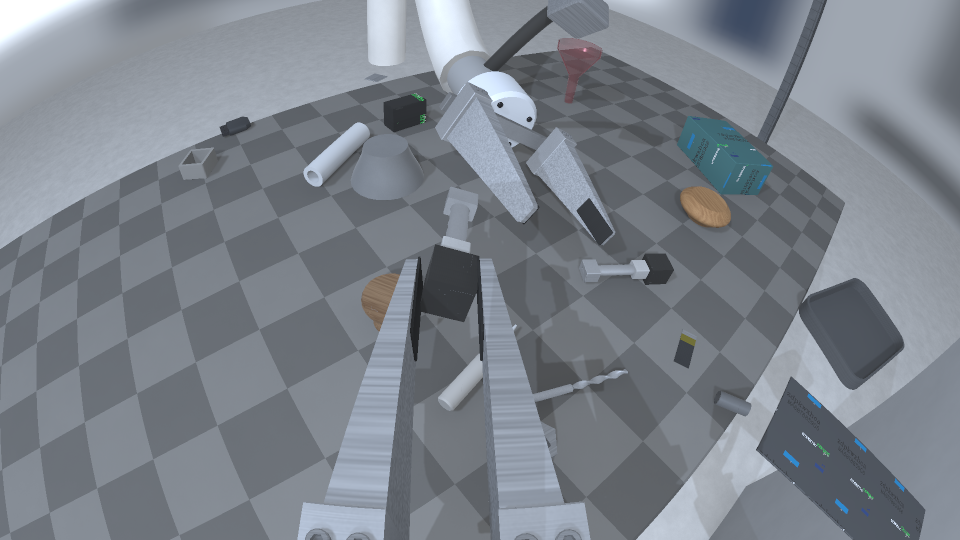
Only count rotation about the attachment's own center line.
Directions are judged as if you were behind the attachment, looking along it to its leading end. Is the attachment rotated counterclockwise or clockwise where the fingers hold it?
clockwise
